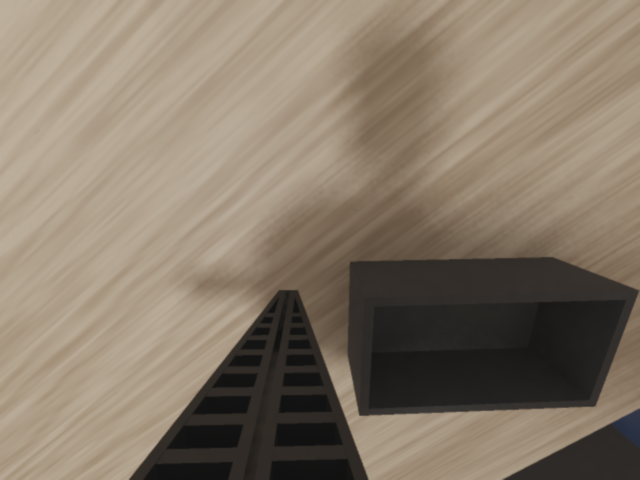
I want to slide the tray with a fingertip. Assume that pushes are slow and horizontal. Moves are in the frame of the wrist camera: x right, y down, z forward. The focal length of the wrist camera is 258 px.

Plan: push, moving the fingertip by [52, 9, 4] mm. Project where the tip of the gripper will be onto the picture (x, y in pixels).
[394, 317]

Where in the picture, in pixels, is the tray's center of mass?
[459, 324]

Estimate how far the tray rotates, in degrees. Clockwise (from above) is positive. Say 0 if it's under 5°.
0

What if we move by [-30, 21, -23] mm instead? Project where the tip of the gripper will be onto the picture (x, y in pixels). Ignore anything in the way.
[204, 369]

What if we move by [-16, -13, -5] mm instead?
[251, 275]
